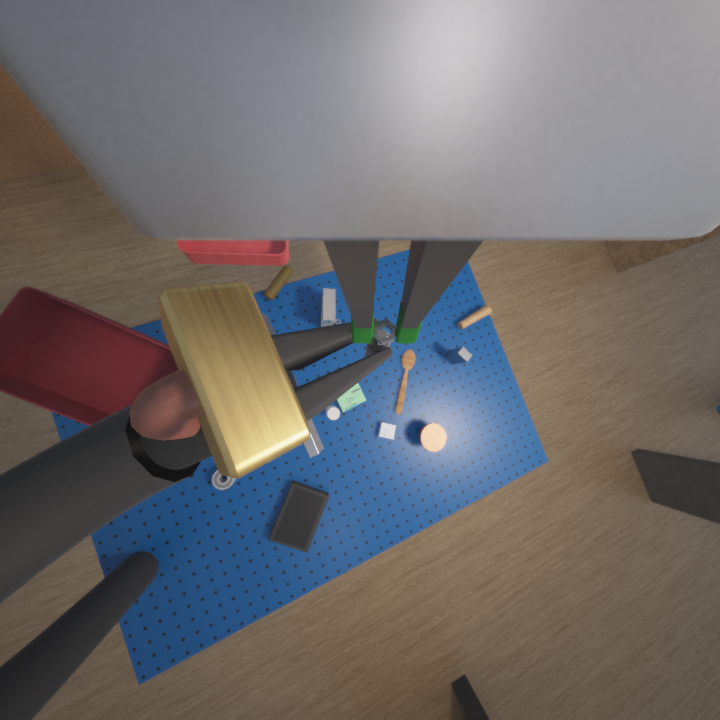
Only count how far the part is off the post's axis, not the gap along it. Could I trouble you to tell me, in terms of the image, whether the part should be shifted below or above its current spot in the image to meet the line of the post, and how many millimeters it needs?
Above, 1.2 mm
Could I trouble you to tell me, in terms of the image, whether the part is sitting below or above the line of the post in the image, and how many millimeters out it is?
Below, 1.2 mm
